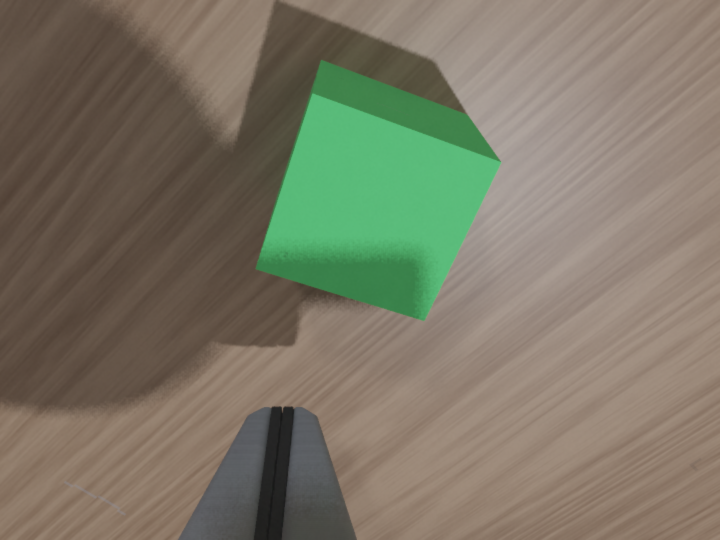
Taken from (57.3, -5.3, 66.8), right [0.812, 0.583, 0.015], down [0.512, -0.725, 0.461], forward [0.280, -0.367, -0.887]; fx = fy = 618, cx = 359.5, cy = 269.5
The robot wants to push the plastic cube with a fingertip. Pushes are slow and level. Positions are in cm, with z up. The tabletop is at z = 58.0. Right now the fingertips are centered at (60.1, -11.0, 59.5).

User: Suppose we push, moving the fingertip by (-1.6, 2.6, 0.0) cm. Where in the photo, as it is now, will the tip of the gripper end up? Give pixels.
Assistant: (289, 231)

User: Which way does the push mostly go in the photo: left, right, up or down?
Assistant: up

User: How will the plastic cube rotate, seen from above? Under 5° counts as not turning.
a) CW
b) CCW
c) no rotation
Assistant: a

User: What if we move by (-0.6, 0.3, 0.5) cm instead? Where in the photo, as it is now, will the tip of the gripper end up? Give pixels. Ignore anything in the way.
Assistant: (256, 410)
